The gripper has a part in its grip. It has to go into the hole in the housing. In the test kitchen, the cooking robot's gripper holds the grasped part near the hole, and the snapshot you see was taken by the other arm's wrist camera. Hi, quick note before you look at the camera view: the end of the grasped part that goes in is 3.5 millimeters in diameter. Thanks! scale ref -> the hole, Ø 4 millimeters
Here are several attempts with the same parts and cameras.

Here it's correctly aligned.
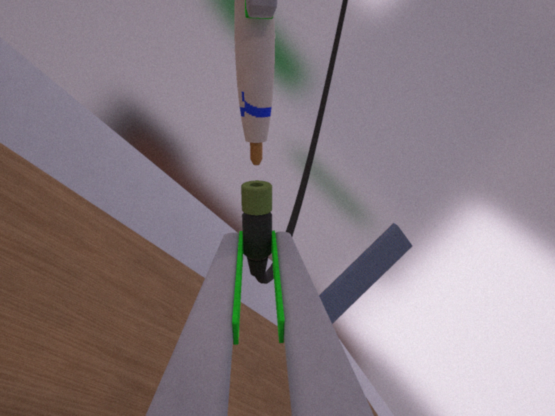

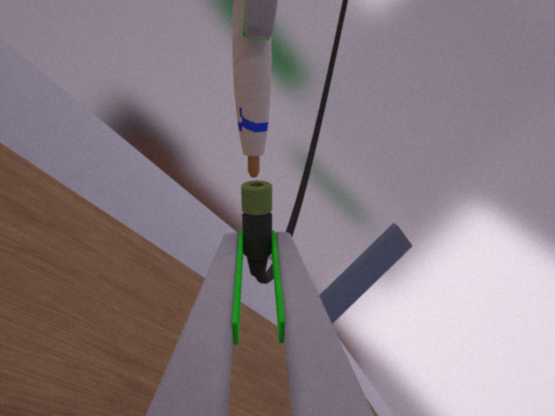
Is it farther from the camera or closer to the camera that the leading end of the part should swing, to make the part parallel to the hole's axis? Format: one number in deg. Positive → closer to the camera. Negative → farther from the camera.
0
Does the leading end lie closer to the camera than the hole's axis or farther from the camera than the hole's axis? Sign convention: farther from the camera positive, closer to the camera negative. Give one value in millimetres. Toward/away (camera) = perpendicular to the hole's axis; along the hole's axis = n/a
1.7
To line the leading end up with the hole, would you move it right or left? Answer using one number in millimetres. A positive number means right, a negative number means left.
0.8
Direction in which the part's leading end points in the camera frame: [-0.01, 0.93, 0.36]
